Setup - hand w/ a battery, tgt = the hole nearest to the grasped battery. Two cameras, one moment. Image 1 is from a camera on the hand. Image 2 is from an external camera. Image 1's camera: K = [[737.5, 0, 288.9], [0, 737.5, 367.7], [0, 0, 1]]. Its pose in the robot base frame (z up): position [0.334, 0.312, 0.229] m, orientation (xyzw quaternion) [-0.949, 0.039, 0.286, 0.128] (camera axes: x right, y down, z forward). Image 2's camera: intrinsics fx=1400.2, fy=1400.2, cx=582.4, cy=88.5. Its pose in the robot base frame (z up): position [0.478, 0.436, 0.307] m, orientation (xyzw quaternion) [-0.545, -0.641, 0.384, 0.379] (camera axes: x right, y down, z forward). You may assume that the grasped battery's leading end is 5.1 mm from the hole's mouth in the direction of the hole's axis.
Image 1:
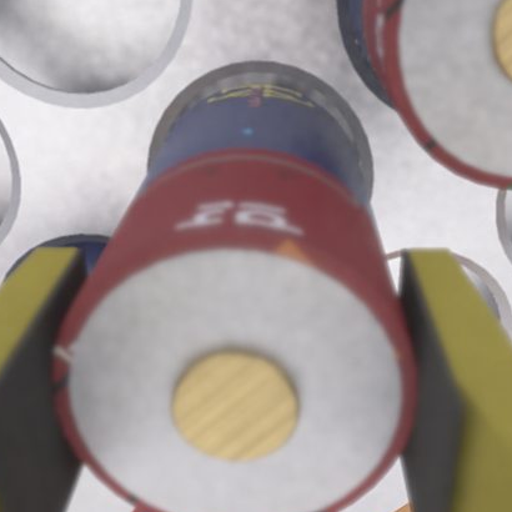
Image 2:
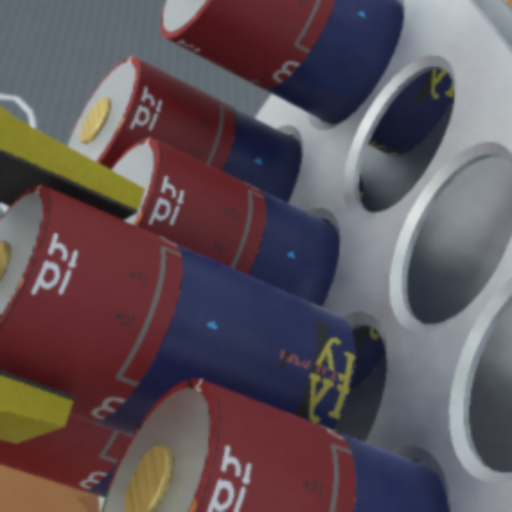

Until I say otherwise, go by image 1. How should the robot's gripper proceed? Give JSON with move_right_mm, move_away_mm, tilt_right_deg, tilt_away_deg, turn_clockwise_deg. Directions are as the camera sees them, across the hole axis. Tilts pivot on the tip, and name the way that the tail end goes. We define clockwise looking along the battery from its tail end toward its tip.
{"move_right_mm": 0.0, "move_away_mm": -0.1, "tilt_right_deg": 0, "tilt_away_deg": 0, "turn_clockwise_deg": 0}
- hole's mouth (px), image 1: (260, 181)
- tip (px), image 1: (259, 191)
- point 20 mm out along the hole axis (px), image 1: (255, 223)
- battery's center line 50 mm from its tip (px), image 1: (242, 344)
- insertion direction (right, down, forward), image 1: [0.00, -0.52, 0.86]
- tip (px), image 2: (303, 397)
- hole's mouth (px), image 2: (326, 406)
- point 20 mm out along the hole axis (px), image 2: (235, 370)
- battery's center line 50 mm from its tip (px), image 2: (55, 300)
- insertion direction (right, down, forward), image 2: [0.73, 0.44, 0.53]
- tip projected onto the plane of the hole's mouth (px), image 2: (325, 406)
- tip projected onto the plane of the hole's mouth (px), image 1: (260, 182)
